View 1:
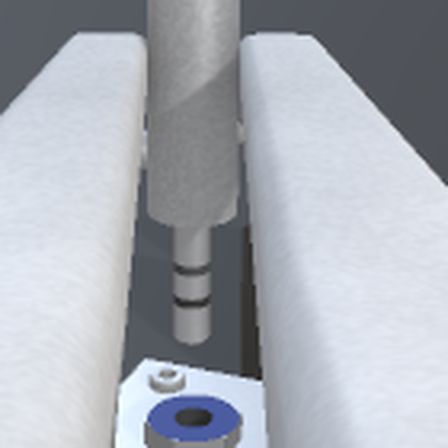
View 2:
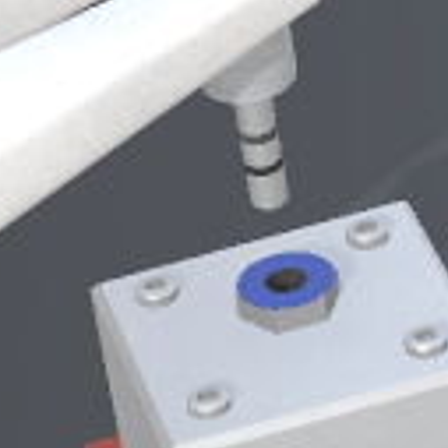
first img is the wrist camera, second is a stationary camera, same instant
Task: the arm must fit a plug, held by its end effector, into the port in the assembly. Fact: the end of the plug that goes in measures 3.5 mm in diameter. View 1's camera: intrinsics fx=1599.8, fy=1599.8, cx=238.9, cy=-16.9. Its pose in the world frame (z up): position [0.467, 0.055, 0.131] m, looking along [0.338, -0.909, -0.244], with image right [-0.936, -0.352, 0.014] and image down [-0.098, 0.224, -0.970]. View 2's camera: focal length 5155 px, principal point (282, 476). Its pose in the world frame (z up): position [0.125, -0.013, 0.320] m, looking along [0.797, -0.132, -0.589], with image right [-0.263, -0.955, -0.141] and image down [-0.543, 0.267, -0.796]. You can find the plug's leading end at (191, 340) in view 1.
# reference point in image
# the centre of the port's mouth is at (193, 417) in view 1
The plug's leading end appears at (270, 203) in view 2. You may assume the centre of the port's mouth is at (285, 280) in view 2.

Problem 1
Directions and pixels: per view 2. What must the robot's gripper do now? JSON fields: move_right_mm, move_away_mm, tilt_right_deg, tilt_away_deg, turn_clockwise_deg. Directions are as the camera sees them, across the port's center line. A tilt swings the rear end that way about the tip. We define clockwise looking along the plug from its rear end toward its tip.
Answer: {"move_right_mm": 0.2, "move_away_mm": -0.2, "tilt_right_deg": 0, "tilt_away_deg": 0, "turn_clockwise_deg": 0}
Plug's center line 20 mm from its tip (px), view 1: (192, 152)
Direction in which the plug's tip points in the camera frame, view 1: [-0.01, 0.97, 0.24]
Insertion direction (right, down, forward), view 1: [-0.01, 0.97, 0.24]
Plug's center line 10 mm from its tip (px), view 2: (255, 113)
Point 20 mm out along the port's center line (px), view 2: (255, 102)
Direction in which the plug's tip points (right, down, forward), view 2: [0.14, 0.80, 0.59]
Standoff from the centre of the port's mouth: 8.7 mm
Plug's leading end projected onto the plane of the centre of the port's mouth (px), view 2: (283, 279)
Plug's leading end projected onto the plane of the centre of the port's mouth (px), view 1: (190, 418)
